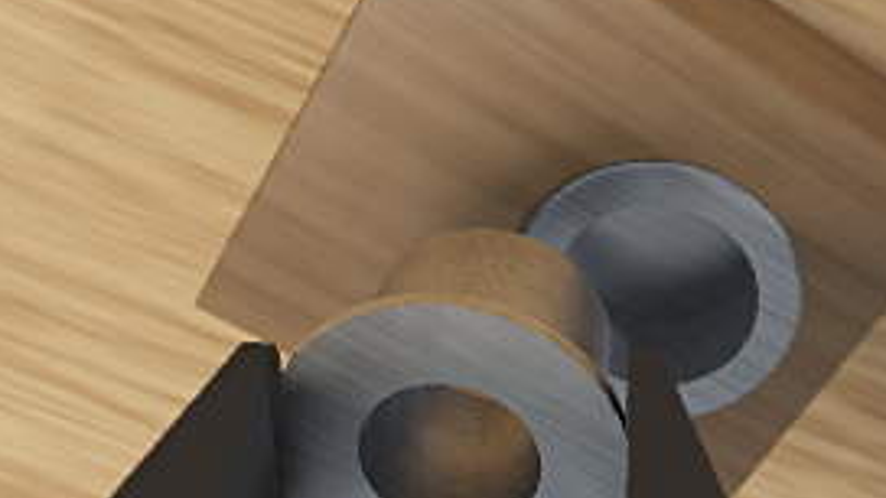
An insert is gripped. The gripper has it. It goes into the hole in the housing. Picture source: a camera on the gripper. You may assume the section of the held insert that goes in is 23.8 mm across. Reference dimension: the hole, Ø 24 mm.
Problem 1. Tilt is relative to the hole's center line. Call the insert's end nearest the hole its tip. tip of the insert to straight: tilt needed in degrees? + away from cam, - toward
+2°

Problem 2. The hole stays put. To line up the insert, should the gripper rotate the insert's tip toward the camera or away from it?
Rotate the tip 2° away from the camera.

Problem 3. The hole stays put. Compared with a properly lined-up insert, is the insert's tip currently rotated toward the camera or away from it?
The tip is rotated 2° toward the camera.

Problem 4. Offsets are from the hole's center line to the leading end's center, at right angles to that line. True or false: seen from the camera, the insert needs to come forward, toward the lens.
False

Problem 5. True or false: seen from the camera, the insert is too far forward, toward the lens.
True

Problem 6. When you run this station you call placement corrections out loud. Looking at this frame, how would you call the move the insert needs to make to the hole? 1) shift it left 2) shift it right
2

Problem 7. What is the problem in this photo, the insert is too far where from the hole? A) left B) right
A

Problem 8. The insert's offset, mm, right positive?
-16 mm

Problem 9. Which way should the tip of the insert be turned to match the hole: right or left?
Left

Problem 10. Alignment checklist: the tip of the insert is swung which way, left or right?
right
